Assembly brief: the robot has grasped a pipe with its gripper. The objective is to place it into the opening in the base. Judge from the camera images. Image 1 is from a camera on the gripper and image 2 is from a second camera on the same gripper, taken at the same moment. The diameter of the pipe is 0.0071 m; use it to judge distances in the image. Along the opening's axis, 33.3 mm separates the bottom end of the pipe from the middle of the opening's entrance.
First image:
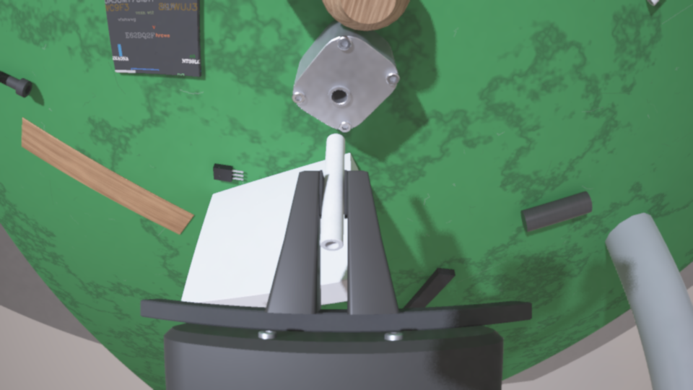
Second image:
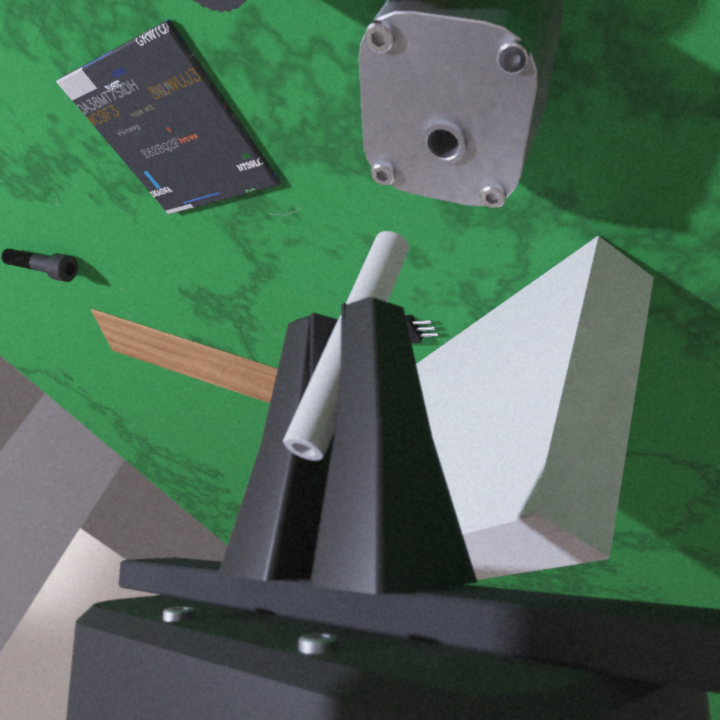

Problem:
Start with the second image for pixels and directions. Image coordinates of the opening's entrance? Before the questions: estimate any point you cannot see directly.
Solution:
(442, 144)
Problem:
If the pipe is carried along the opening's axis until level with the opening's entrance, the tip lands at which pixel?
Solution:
(439, 146)
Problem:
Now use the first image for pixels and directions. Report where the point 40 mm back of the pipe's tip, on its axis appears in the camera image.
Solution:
(332, 224)
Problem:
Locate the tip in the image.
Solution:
(335, 140)
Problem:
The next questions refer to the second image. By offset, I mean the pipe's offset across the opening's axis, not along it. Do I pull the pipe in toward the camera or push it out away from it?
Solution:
Pull it in toward the camera, 1 mm.
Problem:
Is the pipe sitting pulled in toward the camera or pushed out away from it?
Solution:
Pushed out away from the camera, 1 mm.
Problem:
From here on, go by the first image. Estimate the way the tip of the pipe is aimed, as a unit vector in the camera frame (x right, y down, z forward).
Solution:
[0.01, -0.76, 0.65]
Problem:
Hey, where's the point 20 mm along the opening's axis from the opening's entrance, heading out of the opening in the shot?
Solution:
(338, 121)
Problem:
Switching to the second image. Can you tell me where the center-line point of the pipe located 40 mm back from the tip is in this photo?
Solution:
(320, 410)
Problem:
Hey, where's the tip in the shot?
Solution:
(392, 244)
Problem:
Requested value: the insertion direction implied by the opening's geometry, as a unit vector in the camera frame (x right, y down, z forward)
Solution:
[0.35, -0.76, 0.54]
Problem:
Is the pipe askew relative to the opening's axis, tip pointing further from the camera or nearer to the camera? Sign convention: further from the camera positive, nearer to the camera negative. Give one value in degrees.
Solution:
-2
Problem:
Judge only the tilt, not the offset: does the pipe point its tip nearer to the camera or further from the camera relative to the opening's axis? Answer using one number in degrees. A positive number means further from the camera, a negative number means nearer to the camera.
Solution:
-2
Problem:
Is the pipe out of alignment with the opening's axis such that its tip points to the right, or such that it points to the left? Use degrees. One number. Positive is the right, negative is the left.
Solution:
-2
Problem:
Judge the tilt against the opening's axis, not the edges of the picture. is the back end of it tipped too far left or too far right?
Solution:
right
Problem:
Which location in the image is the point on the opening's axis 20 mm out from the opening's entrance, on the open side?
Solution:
(415, 200)
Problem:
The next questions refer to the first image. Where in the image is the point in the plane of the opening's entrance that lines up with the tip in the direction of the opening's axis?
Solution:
(337, 97)
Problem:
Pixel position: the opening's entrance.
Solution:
(339, 96)
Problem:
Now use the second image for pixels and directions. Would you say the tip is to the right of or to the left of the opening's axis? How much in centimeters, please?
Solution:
0.0 cm
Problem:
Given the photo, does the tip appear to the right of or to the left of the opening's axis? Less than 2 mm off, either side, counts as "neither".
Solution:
neither
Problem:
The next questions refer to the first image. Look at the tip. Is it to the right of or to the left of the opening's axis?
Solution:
left
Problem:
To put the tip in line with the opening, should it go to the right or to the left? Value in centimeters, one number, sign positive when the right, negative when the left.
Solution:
0.1
